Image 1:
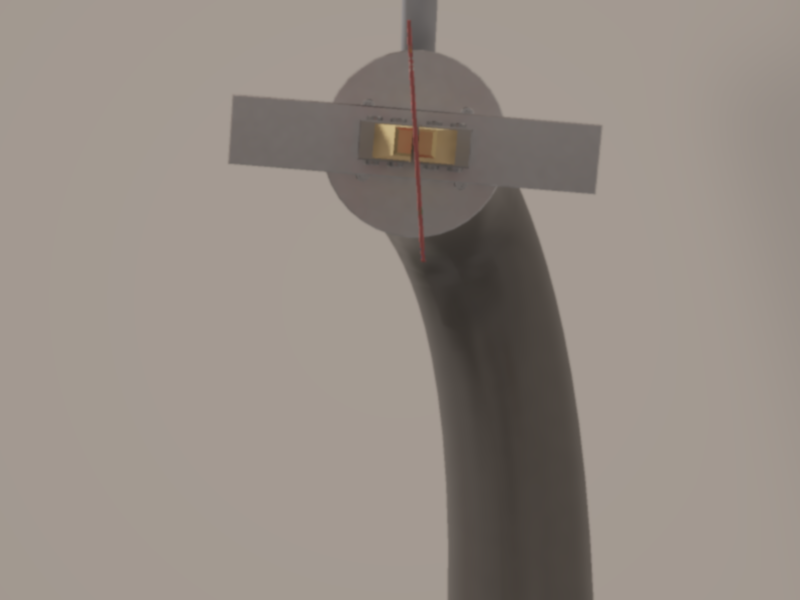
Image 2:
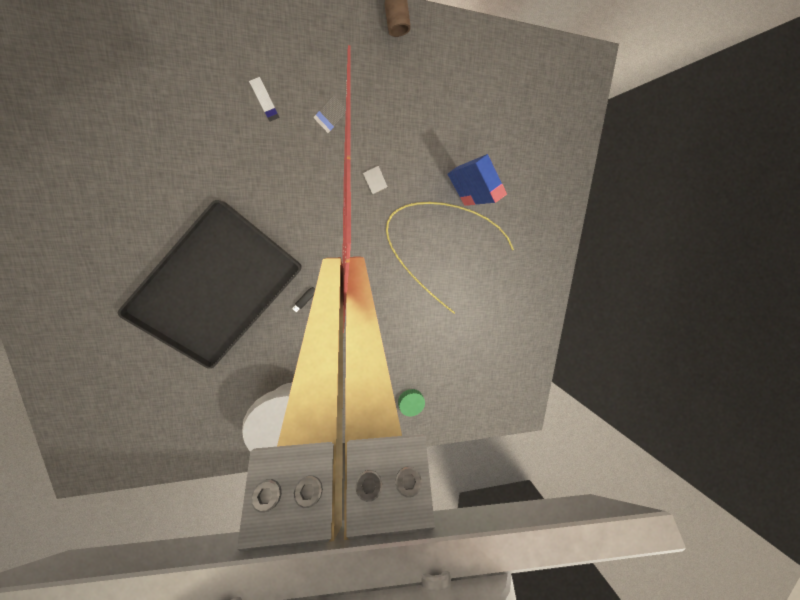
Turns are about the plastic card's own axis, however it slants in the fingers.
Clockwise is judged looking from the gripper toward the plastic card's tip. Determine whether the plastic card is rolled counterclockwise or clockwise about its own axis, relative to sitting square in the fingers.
clockwise
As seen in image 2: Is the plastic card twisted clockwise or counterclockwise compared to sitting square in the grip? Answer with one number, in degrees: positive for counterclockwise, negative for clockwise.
-8
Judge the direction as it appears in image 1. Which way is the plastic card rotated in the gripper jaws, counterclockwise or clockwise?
counterclockwise
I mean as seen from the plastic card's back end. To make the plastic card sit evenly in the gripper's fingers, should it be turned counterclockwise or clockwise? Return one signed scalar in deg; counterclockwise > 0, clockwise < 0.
8
